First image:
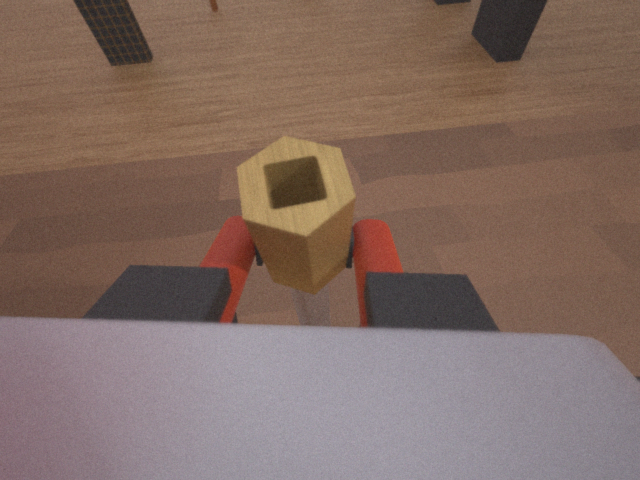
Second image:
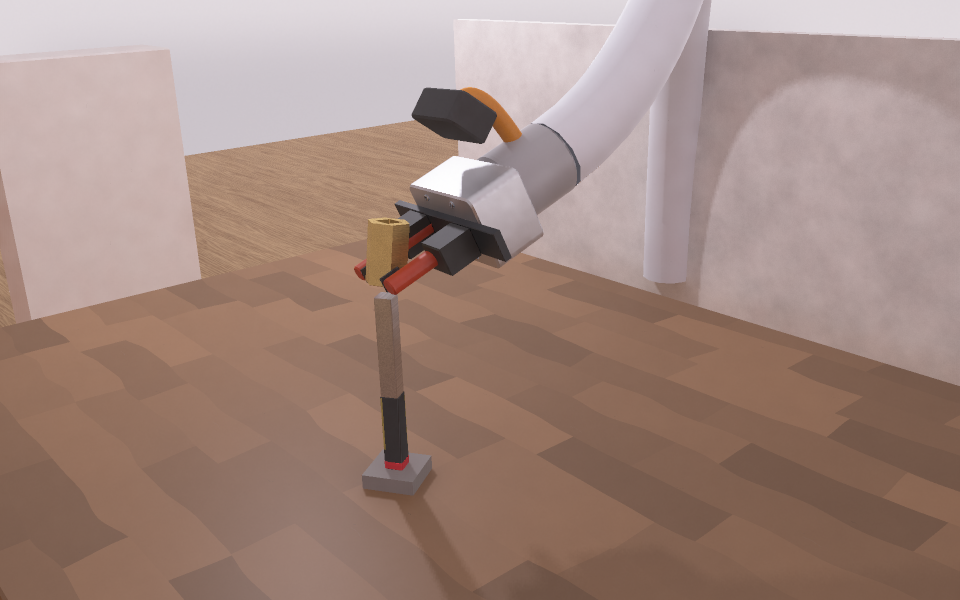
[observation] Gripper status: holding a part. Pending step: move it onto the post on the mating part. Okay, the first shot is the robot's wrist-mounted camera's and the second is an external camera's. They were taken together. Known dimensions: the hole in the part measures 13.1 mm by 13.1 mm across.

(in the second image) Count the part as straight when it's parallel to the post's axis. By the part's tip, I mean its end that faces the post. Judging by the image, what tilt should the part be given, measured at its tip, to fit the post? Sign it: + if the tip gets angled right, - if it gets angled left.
6.3°
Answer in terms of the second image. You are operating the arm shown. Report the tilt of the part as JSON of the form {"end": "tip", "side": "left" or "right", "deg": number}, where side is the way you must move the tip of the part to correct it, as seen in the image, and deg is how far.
{"end": "tip", "side": "right", "deg": 6.3}
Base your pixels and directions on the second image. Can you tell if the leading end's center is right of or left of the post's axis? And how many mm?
Right, 1 mm
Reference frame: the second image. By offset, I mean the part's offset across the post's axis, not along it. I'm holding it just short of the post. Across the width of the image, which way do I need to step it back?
To the left.
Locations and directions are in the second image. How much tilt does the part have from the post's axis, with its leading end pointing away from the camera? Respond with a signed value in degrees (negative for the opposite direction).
-4.7
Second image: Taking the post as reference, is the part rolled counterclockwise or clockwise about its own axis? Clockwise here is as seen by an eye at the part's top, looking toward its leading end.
Clockwise
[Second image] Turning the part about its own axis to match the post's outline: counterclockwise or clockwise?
Counterclockwise
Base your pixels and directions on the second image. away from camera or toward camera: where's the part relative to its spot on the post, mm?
away from camera, 2 mm
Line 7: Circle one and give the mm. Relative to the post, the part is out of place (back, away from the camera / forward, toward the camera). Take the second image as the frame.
Back, away from the camera, 2 mm
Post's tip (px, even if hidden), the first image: [304, 264]
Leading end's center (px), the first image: [306, 255]
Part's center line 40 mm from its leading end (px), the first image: [295, 186]
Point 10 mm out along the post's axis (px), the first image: [302, 250]
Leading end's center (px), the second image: [385, 282]
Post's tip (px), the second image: [385, 295]
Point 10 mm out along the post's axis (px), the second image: [384, 281]
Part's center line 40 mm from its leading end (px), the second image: [388, 224]
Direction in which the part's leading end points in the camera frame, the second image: [-0.07, 0.97, 0.25]
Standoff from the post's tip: 9 mm
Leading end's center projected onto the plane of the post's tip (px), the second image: [386, 294]
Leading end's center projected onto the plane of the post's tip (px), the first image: [308, 267]
